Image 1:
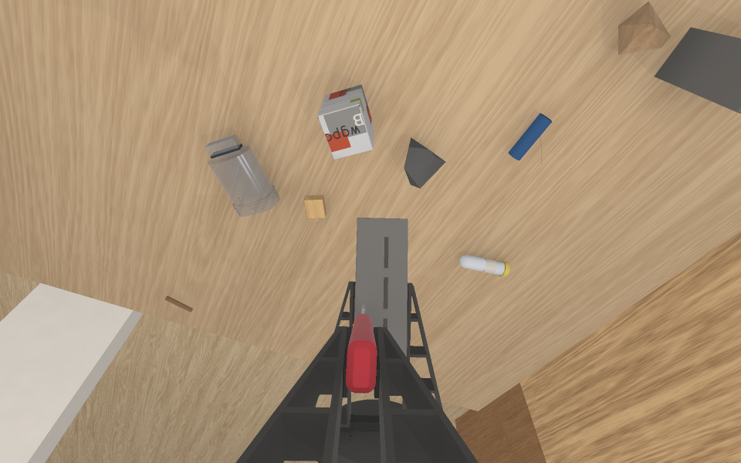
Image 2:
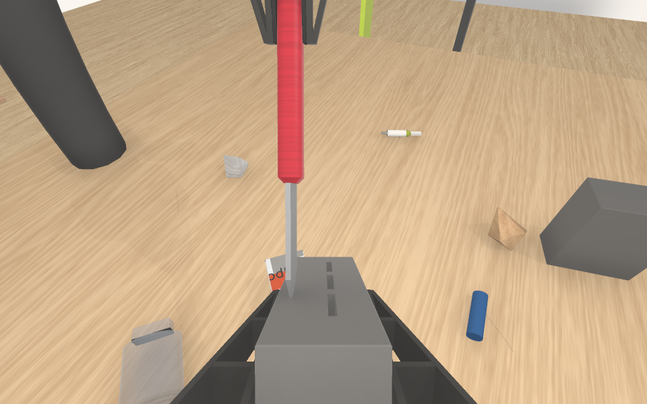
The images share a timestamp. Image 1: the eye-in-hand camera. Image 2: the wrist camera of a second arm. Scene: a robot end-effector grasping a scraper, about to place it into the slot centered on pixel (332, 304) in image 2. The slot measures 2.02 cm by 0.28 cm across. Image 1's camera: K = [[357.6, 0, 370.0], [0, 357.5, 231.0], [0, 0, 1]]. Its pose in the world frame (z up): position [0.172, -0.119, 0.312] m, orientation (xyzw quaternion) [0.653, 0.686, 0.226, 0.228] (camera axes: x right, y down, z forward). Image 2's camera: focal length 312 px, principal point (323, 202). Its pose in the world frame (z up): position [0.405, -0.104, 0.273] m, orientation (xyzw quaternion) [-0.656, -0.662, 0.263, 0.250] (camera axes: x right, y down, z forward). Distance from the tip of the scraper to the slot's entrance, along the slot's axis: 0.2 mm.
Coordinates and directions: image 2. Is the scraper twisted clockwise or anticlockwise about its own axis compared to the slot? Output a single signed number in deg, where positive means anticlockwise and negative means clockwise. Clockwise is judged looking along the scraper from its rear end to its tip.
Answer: -1
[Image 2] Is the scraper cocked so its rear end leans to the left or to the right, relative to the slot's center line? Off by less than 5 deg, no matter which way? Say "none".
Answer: none
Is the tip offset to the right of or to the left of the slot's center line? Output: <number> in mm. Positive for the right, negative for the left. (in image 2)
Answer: -13.9
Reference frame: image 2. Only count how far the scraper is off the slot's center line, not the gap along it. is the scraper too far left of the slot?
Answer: yes
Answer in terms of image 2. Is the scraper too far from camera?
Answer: Yes
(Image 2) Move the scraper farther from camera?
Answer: No
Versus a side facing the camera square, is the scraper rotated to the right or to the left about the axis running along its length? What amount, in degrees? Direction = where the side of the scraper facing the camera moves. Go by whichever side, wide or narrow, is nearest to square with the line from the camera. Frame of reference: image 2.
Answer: left, 7 deg
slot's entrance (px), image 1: (385, 334)
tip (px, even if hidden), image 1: (362, 319)
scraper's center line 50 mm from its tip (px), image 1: (362, 329)
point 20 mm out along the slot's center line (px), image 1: (387, 340)
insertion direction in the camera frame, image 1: [-0.02, 0.14, 0.99]
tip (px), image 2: (291, 294)
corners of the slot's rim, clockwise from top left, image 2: (327, 294), (335, 294), (337, 316), (328, 316)
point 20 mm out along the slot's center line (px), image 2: (332, 244)
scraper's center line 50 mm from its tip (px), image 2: (291, 156)
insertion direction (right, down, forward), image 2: [0.00, 1.00, 0.04]
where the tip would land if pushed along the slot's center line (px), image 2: (291, 294)
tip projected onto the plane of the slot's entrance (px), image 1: (362, 319)
